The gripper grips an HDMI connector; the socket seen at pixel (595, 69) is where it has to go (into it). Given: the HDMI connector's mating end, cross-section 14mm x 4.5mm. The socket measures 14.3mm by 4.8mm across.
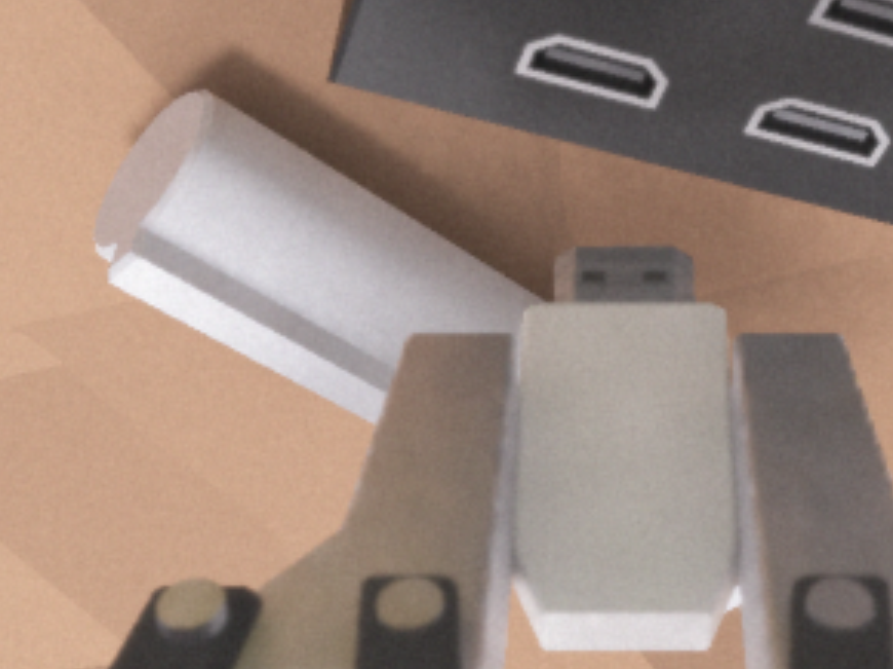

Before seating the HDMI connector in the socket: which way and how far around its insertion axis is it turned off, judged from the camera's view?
counterclockwise 20°
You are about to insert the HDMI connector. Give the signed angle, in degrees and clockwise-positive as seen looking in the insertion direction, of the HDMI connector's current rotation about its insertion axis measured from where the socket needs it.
-20°
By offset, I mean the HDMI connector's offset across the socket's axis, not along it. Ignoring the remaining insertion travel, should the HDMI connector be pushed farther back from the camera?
No.
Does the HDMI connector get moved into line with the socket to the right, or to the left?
left
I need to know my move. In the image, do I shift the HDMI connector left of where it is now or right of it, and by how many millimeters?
Left of it, 3.2 mm
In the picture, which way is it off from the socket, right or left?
right
